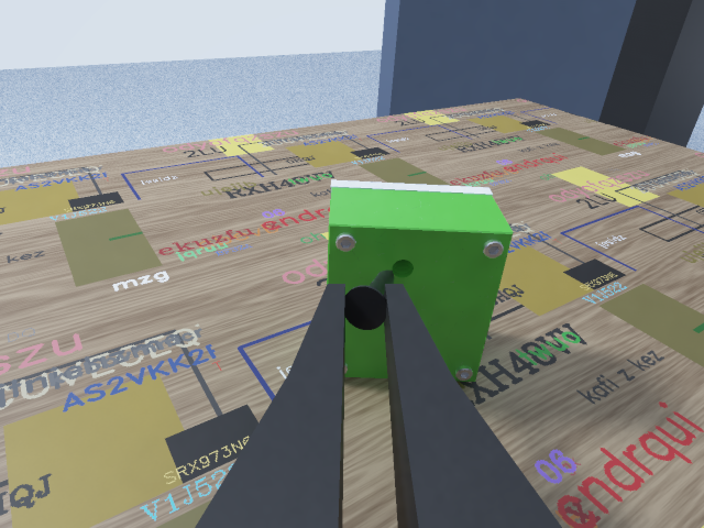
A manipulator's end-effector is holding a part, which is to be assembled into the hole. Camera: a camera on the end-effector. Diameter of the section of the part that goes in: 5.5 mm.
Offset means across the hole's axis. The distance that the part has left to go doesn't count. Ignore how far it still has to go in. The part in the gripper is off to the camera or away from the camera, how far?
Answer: To the camera, 1.0 mm.
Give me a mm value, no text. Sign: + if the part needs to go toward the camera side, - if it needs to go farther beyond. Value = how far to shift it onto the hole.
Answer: -1.0
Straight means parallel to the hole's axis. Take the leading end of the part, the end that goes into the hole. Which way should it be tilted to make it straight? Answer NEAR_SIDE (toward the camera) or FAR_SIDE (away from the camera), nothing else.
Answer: NEAR_SIDE
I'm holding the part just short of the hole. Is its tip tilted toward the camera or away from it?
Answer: Away from the camera.
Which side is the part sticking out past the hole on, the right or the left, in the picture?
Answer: left
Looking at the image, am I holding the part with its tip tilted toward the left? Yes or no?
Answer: No
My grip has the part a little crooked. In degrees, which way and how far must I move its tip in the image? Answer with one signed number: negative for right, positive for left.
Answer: 14°
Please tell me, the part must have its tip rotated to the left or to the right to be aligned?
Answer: To the left.
